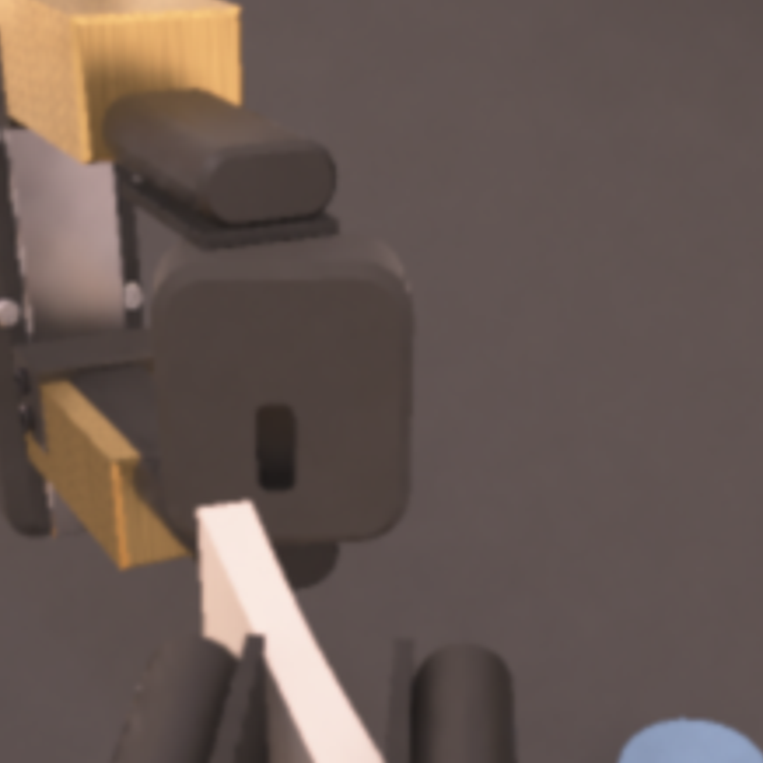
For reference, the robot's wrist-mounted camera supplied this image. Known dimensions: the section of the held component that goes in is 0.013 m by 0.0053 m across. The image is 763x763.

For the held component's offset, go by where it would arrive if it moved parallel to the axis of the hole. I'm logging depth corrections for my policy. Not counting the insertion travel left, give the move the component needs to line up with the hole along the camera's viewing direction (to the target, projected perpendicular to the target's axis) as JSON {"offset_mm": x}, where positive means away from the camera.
{"offset_mm": -4.8}
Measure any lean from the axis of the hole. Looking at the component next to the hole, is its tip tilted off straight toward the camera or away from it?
Its tip is tilted off toward the camera.
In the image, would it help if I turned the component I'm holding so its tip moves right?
Yes
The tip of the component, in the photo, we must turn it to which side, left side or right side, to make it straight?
right
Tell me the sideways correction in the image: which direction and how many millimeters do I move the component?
Right, 8.4 mm
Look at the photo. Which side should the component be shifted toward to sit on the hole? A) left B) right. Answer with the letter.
B
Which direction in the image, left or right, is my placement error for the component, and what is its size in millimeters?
Left, 8.4 mm
